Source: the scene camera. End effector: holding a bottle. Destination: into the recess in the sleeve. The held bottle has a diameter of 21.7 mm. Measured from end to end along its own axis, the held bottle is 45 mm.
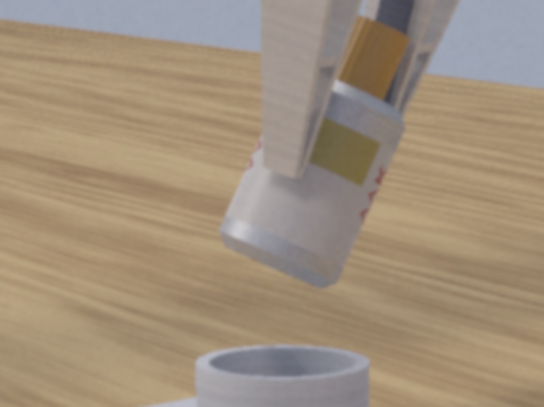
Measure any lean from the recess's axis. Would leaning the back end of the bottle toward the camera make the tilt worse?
No
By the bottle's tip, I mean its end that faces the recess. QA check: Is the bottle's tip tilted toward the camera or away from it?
The tip is tilted 10° toward the camera.
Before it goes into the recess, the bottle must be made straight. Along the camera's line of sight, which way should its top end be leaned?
Toward the camera
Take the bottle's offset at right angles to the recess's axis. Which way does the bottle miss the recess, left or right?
left
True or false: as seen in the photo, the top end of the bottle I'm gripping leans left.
False
